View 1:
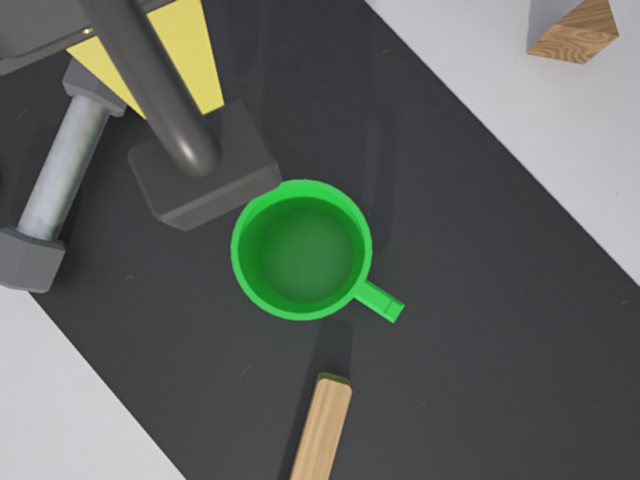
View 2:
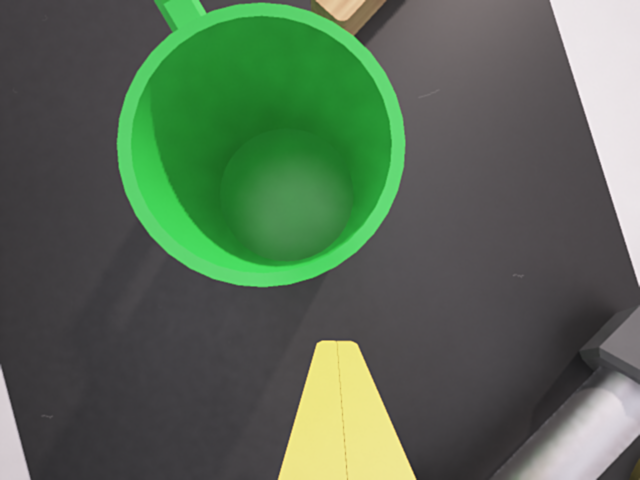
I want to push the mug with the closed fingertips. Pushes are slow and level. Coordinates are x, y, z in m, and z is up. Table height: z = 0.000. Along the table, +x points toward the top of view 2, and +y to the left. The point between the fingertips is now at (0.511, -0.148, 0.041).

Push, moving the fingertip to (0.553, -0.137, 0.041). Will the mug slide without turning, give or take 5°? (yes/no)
yes

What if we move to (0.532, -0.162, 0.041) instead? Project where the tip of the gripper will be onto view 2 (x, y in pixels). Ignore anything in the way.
(371, 291)

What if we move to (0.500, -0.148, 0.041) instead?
(336, 374)

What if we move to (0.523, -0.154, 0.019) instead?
(345, 304)

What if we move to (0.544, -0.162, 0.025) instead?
(364, 260)

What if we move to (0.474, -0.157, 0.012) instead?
(350, 403)

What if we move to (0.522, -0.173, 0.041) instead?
(398, 316)
